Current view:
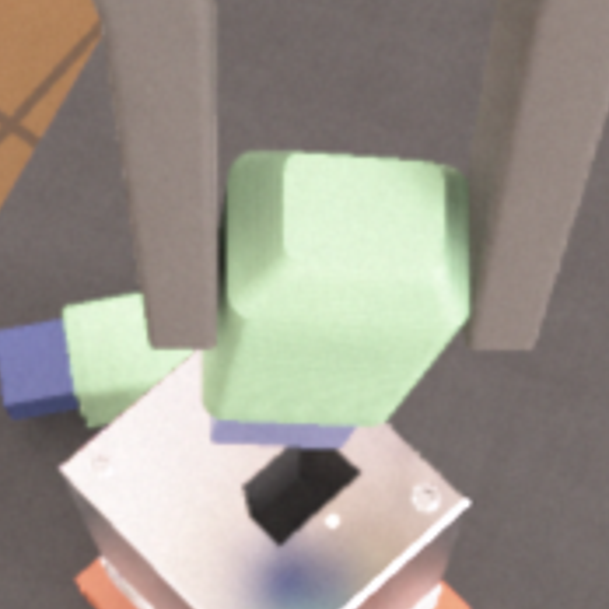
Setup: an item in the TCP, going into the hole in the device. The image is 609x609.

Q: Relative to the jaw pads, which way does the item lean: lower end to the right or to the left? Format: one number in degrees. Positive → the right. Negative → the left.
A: -7

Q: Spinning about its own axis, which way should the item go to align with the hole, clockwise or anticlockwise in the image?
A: It should go anticlockwise.

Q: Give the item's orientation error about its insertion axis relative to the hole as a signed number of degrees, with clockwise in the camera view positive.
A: 43°

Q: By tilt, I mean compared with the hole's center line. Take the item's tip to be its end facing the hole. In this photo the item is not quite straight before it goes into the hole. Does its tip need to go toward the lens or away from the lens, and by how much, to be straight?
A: Toward the lens, 10°

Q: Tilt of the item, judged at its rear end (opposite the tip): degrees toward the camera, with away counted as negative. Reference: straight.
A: 10°

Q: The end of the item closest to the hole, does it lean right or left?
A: It leans left.
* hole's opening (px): (295, 485)
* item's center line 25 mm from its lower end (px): (306, 337)
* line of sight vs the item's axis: 20 degrees
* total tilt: 14 degrees
